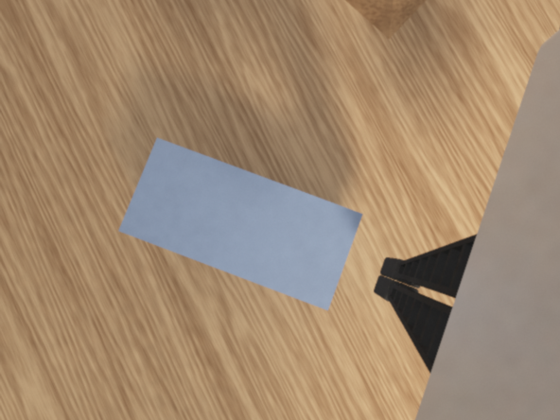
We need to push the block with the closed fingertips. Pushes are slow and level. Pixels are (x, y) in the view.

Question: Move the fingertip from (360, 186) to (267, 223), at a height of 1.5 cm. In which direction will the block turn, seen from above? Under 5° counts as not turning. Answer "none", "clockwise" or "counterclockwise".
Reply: clockwise
